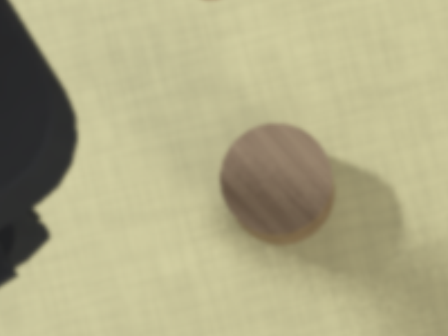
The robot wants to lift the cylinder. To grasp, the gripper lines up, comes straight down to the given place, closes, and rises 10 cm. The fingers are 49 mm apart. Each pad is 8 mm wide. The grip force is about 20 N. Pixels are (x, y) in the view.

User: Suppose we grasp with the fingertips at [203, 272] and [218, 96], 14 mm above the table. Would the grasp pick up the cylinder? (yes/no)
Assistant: no
